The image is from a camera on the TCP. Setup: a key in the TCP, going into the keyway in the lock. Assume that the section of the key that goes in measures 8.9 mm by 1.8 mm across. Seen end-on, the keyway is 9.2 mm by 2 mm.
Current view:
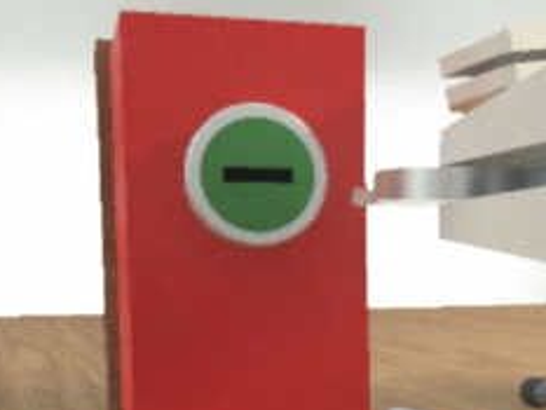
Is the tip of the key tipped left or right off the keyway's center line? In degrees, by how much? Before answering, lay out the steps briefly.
Tip at (375, 199)
30 mm back along its center line: (464, 192)
If it were straight, that would be at (455, 183)
The difference has a component of 9.0 px right
At about 9.82 px/mm, that's 9.0 / 9.82 = 0.9 mm
Its tail end leans asin(0.9 / 30) = 2° that way, so its tip points left
Answer: left, 2 deg

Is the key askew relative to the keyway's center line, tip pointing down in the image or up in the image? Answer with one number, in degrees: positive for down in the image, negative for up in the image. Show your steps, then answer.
Tip at (375, 199)
30 mm back along its center line: (464, 192)
If it were straight, that would be at (455, 183)
The difference has a component of 8.8 px down in the image
At about 10.48 px/mm, that's 8.8 / 10.48 = 0.8 mm
Its tail end leans asin(0.8 / 30) = 2° that way, so its tip points up in the image
Answer: -2

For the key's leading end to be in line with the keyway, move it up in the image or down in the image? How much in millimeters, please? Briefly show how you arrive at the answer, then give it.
Tip at (375, 199), keyway at (258, 175)
Gap along the axis ≈ 15.4 mm
Pushed straight in, it lands at (346, 205)
Its miss has a component of 28.6 px down in the image
Scale that way ≈ 7.67 px/mm
Offset = 28.6 / 7.67 = 3.7 mm
Answer: up, 3.7 mm

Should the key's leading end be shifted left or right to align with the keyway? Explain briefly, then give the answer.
Tip at (375, 199), keyway at (258, 175)
Gap along the axis ≈ 15.4 mm
Pushed straight in, it lands at (346, 205)
Its miss has a component of 87.7 px right
Scale that way ≈ 7.53 px/mm
Offset = 87.7 / 7.53 = 11.6 mm
Answer: left
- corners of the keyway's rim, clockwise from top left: (222, 166), (293, 167), (293, 183), (222, 182)
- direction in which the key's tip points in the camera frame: [-0.36, -0.12, 0.92]
